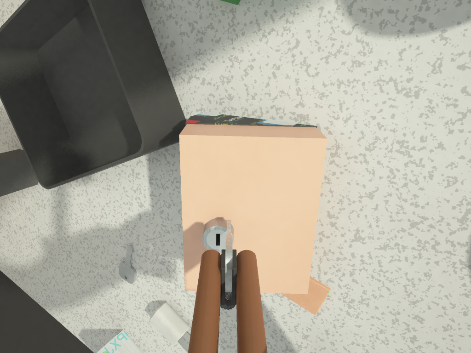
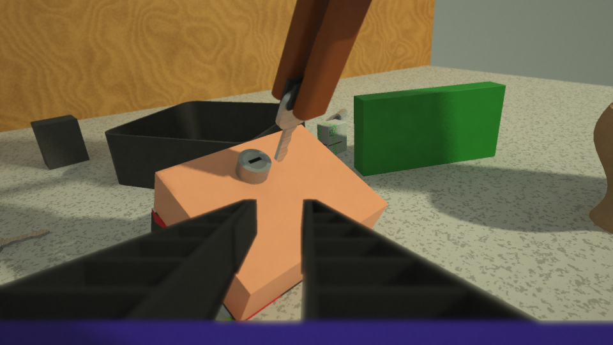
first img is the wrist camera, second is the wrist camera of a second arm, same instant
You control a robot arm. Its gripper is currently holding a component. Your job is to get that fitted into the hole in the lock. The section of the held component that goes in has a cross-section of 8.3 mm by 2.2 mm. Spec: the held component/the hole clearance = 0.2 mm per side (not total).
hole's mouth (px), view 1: x=217, y=239
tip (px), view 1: x=229, y=221
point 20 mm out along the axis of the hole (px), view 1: x=215, y=258
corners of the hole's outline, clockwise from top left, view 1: x=215, y=233, x=220, y=233, x=219, y=245, x=215, y=245
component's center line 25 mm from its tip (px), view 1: x=228, y=245
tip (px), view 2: x=279, y=160
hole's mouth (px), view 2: x=255, y=160
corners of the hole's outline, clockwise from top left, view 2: x=247, y=161, x=259, y=156, x=262, y=159, x=250, y=163
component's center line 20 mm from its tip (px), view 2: x=287, y=135
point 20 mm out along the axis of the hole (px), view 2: x=262, y=133
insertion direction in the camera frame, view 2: [-0.29, 0.69, 0.66]
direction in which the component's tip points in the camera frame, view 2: [-0.28, 0.66, 0.70]
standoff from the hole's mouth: 0.02 cm
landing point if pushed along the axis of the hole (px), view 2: x=279, y=161
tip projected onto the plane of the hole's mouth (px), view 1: x=229, y=221
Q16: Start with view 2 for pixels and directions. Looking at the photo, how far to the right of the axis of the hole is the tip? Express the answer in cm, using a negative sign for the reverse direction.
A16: 1.35
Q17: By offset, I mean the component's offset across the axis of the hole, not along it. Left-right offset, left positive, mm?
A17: -13.5 mm
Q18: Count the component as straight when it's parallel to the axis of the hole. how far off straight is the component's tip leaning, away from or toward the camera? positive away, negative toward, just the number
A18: +3°
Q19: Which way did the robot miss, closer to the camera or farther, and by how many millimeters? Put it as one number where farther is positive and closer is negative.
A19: +5.7 mm
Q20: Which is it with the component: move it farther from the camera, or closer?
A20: Move it closer to the camera, 5.7 mm.
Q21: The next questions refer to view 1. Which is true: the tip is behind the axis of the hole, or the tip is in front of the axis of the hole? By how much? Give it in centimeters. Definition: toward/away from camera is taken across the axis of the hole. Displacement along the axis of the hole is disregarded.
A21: 1.35 cm in front
